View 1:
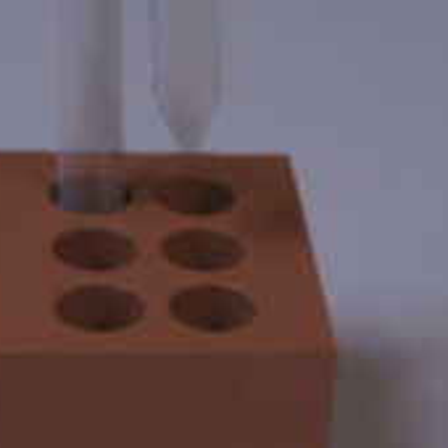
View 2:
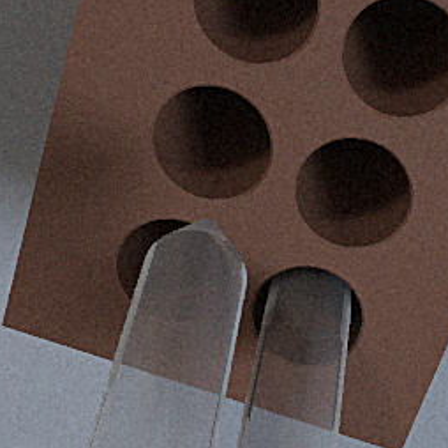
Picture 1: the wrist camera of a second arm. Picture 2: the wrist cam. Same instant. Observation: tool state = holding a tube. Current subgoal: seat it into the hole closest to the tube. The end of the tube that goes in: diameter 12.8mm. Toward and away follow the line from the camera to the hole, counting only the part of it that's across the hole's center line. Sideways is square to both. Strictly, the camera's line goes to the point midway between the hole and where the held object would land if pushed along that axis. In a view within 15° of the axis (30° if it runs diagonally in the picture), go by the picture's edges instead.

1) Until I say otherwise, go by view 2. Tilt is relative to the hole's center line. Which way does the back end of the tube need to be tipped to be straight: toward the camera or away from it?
The back end needs to be tipped toward the camera.
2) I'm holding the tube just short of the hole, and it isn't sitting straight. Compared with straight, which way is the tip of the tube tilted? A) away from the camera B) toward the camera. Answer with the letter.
B
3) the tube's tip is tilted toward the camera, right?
yes
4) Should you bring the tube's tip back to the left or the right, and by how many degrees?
The right, 2°
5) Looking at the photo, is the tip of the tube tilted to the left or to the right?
To the left.
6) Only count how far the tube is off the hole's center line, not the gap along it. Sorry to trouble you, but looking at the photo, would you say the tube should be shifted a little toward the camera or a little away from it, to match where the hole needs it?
toward
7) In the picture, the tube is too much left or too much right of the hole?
Too much right
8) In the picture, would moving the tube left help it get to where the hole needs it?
Yes
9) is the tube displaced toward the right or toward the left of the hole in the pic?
toward the right
